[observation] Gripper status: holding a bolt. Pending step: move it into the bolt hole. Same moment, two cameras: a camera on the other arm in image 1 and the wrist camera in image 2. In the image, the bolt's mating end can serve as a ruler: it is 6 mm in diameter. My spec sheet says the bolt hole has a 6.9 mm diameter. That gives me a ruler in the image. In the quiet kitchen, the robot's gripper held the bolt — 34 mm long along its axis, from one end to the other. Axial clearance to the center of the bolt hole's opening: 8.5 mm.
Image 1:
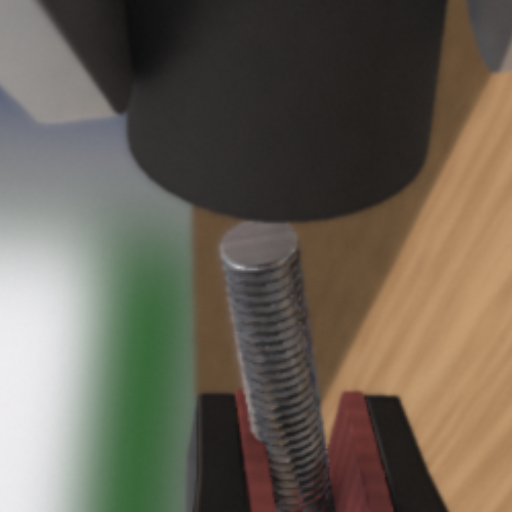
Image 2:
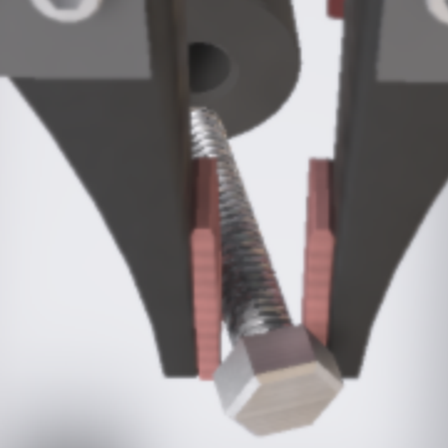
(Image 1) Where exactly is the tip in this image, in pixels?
(258, 240)
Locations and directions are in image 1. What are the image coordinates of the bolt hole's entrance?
(278, 134)
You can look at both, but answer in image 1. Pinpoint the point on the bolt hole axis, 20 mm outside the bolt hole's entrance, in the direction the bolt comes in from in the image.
(267, 344)
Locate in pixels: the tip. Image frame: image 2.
(191, 127)
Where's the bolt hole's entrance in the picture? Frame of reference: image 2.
(197, 73)
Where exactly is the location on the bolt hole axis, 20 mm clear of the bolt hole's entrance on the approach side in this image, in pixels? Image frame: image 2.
(216, 225)
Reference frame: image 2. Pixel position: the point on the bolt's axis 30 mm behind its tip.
(274, 369)
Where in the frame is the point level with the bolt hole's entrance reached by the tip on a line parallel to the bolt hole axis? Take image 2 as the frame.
(184, 65)
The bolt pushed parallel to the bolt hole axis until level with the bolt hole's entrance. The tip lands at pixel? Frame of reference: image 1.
(262, 144)
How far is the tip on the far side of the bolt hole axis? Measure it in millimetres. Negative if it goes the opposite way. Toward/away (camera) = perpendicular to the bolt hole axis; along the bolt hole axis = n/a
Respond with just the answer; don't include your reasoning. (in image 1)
-1
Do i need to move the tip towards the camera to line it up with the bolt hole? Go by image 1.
No
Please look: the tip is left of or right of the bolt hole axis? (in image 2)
Left
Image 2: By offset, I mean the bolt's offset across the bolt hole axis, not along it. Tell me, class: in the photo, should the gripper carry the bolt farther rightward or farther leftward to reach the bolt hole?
It should carry it farther rightward.
